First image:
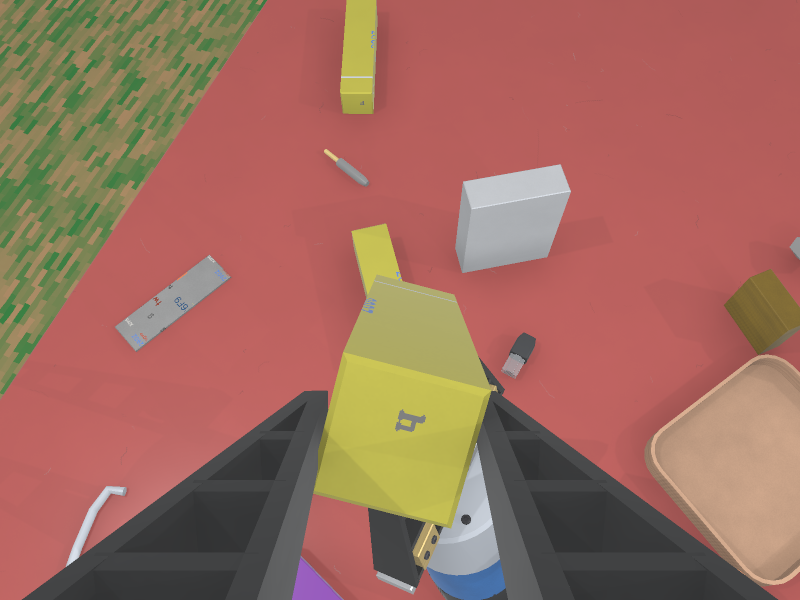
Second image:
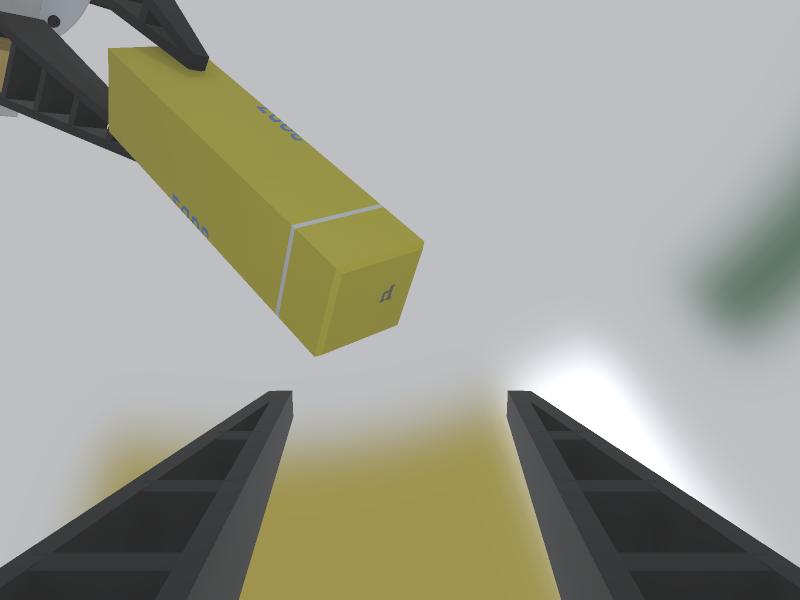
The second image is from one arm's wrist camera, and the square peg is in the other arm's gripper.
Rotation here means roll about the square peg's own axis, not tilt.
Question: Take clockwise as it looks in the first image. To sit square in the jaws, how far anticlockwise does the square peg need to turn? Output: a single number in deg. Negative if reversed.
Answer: 15
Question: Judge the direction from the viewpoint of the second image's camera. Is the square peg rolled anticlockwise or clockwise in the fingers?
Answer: Anticlockwise
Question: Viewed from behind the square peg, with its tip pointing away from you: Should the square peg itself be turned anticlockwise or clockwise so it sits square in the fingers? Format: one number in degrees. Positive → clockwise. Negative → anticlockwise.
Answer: -15
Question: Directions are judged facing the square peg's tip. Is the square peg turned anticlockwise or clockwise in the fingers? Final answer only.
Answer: Anticlockwise
